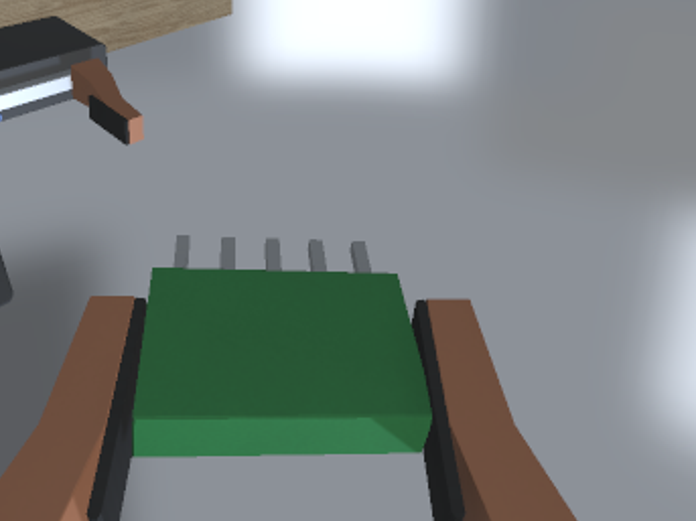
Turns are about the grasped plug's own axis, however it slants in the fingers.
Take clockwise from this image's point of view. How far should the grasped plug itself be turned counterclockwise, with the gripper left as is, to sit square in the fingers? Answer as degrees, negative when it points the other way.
6

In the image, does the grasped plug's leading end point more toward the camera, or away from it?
away

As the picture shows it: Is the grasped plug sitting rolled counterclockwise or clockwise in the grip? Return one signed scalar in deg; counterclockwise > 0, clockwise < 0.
-6
